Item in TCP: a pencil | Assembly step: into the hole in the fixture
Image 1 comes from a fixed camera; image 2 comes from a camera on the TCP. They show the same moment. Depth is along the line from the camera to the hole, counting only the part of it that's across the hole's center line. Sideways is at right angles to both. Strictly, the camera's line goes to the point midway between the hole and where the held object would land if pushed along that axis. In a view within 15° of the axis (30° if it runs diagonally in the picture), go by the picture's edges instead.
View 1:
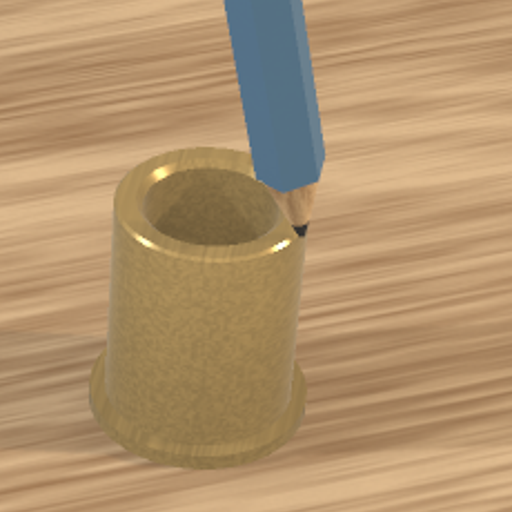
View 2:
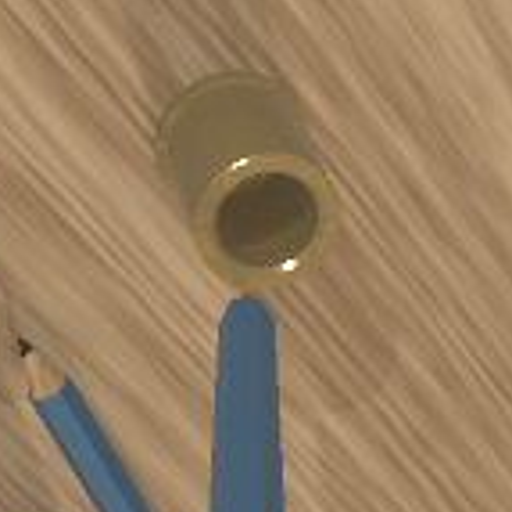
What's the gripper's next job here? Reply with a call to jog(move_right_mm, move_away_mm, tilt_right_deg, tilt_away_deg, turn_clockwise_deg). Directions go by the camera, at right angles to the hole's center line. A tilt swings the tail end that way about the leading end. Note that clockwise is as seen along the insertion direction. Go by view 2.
jog(7.6, -9.9, 7, 12, 0)
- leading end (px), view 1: (301, 235)
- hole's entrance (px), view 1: (211, 201)
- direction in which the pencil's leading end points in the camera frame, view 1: [0.23, 0.64, 0.74]
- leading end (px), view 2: (246, 294)
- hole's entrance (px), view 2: (269, 223)
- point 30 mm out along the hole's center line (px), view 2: (316, 323)
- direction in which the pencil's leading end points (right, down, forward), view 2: [0.00, -0.25, 0.97]
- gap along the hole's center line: 0.3 mm
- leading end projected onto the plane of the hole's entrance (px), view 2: (246, 293)
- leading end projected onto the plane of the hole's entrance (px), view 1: (301, 236)
